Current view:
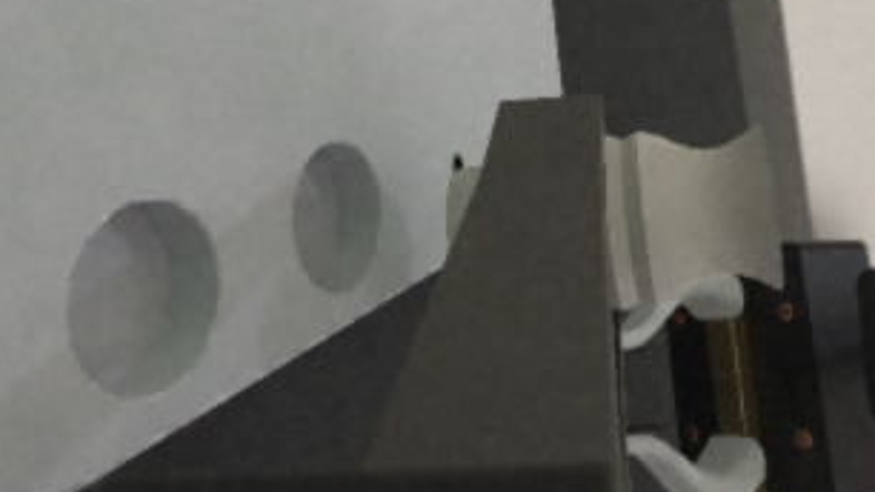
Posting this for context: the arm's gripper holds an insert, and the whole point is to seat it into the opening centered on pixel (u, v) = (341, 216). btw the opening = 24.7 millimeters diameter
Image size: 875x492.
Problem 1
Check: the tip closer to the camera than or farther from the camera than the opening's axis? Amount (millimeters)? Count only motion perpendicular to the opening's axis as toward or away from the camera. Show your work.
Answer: Tip at (463, 237), opening at (341, 216)
Gap along the axis ≈ 14.7 mm
Pushed straight in, it lands at (391, 238)
Its miss has a component of 50.6 px farther from the camera
Scale that way ≈ 3.26 px/mm
Offset = 50.6 / 3.26 = 15.5 mm
=> Farther, 15.5 mm

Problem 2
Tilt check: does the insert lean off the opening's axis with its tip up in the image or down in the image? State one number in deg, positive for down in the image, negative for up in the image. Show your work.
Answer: Tip at (463, 237)
50 mm back along its center line: (754, 207)
If it were straight, that would be at (751, 237)
The difference has a component of 30.1 px up in the image
At about 6.3 px/mm, that's 30.1 / 6.3 = 4.8 mm
Its tail end leans asin(4.8 / 50) = 6° that way, so its tip points down in the image
=> 6

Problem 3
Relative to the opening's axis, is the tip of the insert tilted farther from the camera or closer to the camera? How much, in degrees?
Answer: Closer, 14°

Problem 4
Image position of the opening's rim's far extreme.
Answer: (382, 216)

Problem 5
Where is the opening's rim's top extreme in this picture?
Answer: (342, 142)

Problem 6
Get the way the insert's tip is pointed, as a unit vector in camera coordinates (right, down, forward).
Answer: [-0.98, 0.12, 0.15]

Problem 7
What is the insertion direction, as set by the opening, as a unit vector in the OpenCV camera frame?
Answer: [-0.91, 0.06, 0.40]

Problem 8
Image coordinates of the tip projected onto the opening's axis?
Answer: (417, 215)
